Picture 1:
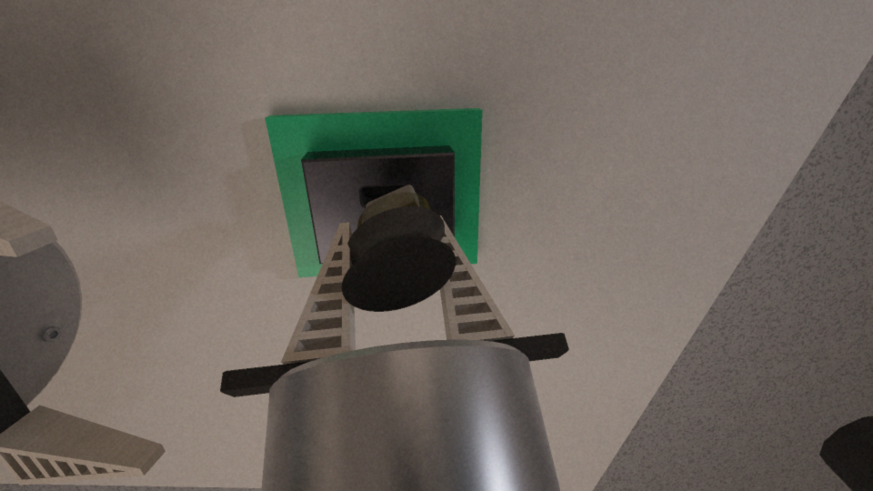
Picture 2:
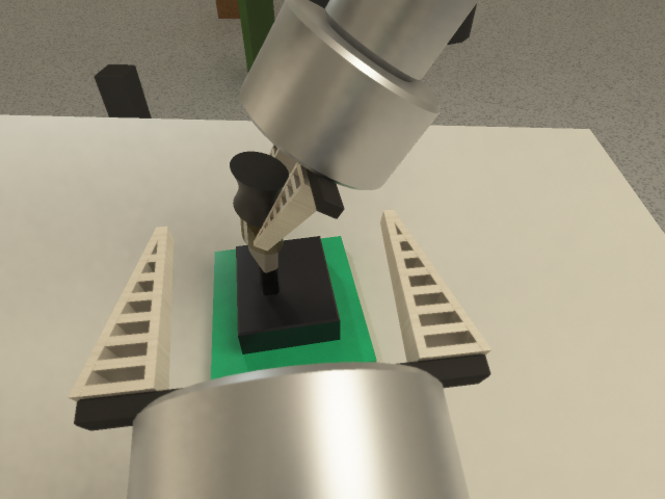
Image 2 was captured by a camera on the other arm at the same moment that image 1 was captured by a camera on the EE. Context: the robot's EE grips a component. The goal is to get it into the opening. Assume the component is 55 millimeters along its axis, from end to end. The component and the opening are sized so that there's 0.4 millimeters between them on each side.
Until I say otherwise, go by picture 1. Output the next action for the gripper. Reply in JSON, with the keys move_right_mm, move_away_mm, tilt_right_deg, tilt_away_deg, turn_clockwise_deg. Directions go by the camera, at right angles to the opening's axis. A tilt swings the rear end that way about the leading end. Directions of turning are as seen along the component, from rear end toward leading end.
{"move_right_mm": -2.3, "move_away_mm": 2.0, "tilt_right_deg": -1, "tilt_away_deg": -5, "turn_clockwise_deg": 22}
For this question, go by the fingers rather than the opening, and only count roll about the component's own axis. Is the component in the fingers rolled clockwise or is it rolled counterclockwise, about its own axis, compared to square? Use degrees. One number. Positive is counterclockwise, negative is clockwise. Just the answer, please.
21.7
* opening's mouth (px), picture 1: (386, 196)
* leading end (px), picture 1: (391, 201)
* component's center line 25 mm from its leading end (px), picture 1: (394, 228)
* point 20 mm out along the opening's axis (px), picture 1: (386, 211)
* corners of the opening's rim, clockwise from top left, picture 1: (360, 188), (410, 185), (411, 203), (362, 206)
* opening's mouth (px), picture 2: (269, 279)
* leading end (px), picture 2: (263, 259)
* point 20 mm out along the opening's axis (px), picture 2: (265, 252)
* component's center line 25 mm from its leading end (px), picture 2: (261, 222)
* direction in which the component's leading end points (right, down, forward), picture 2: [-0.07, 0.76, 0.65]
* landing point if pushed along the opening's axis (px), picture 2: (265, 276)
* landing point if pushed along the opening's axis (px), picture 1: (391, 191)
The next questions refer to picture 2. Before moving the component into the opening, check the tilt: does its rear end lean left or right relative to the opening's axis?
right
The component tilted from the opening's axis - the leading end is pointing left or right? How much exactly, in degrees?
5.1 degrees left
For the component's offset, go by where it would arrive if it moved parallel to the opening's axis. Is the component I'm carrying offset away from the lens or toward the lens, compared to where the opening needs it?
It's offset away from the lens.
